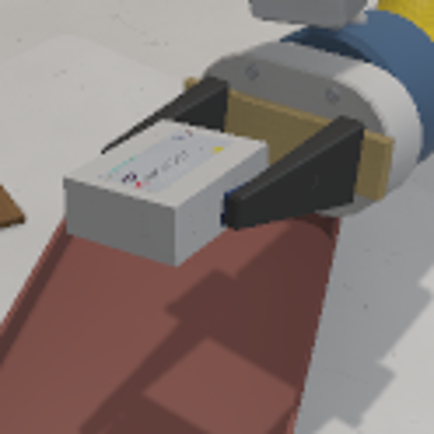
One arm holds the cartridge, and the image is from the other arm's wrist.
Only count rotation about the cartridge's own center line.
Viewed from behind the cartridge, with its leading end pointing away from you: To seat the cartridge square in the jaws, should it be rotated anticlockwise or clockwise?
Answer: anticlockwise

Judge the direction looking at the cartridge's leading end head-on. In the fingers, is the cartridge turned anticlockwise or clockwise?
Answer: anticlockwise
